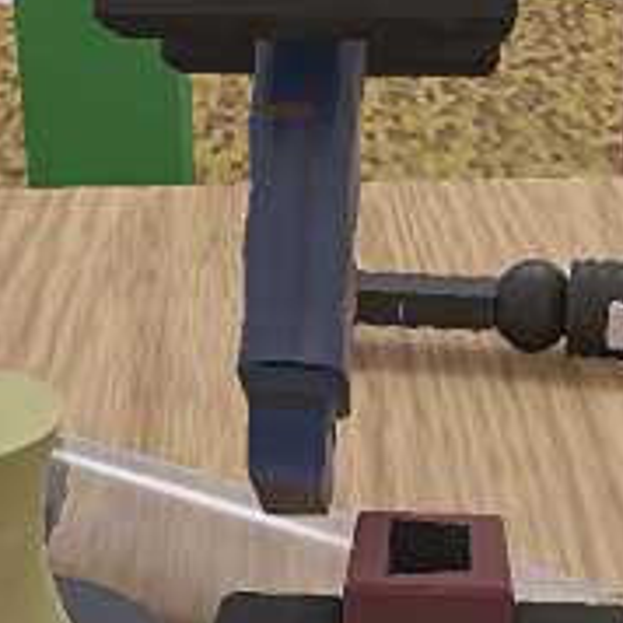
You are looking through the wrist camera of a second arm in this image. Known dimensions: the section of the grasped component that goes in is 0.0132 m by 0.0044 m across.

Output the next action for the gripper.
Swing the grasped component's back end 23° closer to the camera, pivoting on its tip. Shift the grasped component 8.2 mm right and 0.7 mm closer to the camera. Then push it straight in.

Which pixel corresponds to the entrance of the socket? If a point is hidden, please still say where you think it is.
(429, 546)

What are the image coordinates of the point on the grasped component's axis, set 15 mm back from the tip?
(302, 255)

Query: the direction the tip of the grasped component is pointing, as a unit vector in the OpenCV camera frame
[-0.04, 0.99, -0.13]

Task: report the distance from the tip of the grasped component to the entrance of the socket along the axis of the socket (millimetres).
2.4

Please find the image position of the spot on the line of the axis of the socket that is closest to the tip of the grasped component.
(430, 506)

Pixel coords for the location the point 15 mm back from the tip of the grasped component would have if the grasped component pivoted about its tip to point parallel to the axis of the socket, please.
(294, 245)

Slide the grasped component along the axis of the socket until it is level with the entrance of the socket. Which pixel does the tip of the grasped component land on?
(290, 540)
